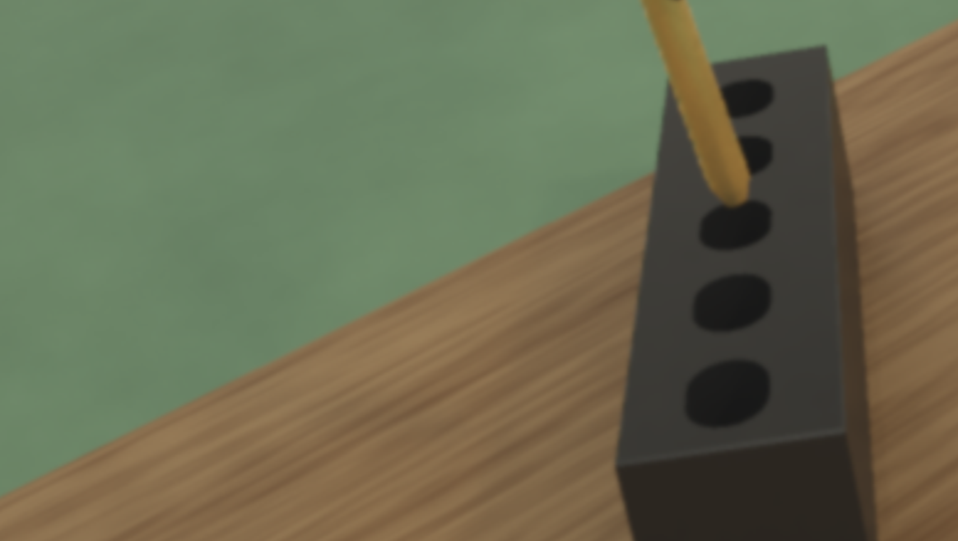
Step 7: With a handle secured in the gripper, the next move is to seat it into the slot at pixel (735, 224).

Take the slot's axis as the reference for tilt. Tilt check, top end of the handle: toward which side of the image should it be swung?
Right
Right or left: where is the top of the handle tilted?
left
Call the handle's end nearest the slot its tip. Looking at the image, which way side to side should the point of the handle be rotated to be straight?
Left
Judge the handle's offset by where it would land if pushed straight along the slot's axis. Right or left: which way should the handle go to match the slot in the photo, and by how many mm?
Left, 1 mm
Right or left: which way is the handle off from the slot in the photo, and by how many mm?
Right, 1 mm
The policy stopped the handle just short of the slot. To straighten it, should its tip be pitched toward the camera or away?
Its tip should be pitched toward the camera.
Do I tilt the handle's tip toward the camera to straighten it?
Yes.
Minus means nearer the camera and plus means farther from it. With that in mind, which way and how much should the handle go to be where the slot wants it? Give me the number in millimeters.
+37 mm
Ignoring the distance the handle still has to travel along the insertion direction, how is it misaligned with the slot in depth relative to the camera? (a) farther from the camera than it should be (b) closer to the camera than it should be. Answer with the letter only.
b
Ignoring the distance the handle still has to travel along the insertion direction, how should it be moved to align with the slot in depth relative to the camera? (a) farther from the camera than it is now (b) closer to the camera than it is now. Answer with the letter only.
a
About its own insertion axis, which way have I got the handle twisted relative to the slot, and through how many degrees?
Counterclockwise, through 15 degrees.
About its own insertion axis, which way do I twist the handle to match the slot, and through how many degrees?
Clockwise, through 15 degrees.
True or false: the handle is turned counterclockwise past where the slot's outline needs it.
True
